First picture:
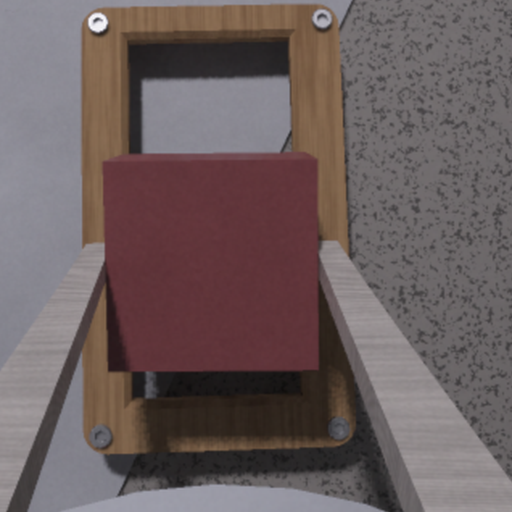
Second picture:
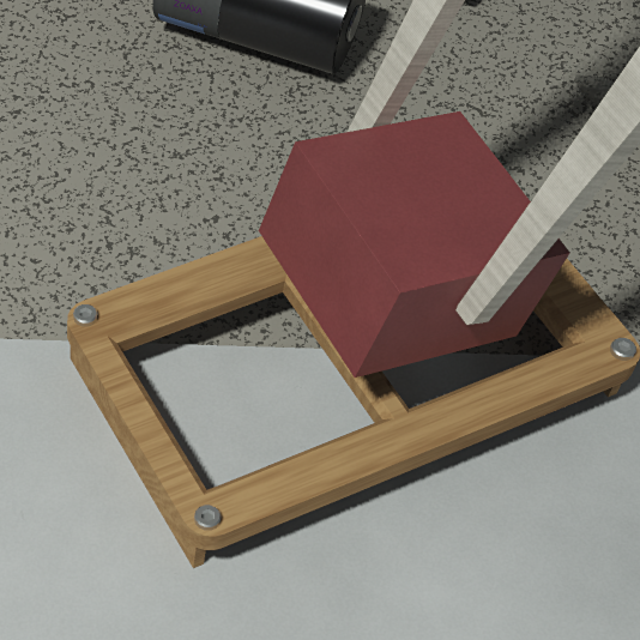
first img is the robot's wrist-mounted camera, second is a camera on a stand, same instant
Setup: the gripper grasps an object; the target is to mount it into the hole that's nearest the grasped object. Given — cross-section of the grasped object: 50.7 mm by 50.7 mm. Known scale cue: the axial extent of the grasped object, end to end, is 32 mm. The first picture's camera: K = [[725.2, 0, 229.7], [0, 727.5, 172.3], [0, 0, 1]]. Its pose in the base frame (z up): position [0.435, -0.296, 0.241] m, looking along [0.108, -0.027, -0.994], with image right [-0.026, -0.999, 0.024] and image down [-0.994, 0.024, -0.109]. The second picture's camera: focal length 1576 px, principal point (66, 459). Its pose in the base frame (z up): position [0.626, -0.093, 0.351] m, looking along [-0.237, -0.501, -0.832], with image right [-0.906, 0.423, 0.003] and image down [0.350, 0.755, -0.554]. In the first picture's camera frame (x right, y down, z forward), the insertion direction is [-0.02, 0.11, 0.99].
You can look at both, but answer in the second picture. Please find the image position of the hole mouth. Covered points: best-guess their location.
(441, 302)

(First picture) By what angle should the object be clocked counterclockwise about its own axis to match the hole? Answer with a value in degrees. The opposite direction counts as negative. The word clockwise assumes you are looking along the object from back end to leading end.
1

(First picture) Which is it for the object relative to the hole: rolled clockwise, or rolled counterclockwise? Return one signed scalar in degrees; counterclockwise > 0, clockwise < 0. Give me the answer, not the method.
-1

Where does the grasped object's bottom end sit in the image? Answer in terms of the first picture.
(215, 243)

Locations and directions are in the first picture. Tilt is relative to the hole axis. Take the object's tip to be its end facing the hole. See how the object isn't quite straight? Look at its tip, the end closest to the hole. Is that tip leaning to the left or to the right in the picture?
Right

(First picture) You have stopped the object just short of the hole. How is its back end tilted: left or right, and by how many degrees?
Left, 2°

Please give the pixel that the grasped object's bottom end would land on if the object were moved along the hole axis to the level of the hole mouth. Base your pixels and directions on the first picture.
(215, 244)

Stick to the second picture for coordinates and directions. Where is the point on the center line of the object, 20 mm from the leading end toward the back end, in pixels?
(414, 229)

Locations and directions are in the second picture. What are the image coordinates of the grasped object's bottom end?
(386, 283)

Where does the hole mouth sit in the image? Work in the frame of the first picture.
(215, 312)

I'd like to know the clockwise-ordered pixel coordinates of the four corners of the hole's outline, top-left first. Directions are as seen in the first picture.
(128, 228), (296, 224), (303, 397), (130, 403)

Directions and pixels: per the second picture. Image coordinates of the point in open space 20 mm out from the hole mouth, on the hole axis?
(456, 253)

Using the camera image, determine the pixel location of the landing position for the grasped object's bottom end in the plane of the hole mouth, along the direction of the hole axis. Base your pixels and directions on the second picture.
(375, 325)

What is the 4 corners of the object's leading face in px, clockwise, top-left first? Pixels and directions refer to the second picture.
(258, 231), (415, 198), (516, 336), (354, 378)

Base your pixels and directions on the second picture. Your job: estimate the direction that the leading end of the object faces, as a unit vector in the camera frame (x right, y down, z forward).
[-0.19, 0.58, 0.79]

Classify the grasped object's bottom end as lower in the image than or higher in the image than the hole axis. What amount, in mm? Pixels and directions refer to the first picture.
Higher, 20 mm

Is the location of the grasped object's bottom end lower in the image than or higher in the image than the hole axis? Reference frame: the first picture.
Higher

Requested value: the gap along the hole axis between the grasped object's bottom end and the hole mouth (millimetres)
18 mm

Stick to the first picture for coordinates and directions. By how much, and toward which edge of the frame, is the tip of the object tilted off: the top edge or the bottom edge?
11° toward the top edge

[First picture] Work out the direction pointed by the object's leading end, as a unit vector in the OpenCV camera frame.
[0.01, -0.08, 1.00]

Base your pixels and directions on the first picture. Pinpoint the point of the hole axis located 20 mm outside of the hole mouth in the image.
(215, 318)

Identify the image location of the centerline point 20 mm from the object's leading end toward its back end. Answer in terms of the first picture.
(213, 257)

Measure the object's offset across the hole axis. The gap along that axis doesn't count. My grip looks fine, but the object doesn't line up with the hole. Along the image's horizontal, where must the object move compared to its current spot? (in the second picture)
To the right of it.

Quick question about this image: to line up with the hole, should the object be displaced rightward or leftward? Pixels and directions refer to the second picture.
It should be displaced rightward.

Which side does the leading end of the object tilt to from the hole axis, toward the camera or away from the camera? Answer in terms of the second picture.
Toward
